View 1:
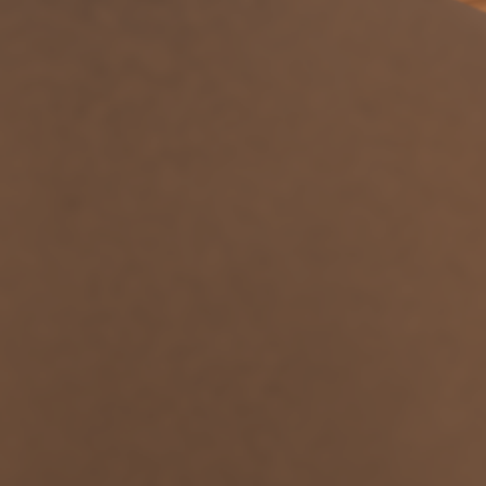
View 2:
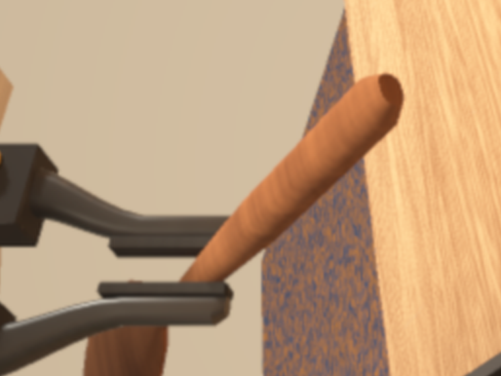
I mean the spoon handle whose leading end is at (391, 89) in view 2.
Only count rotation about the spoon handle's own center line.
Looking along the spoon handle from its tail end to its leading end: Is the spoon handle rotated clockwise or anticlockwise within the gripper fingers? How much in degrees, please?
19.8° clockwise
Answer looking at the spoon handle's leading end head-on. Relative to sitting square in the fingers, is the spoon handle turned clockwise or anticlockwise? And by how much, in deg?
19.8° anticlockwise
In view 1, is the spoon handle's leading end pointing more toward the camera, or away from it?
away
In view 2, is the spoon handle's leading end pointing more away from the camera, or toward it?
toward
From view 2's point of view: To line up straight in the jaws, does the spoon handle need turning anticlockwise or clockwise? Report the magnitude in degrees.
19.8° clockwise
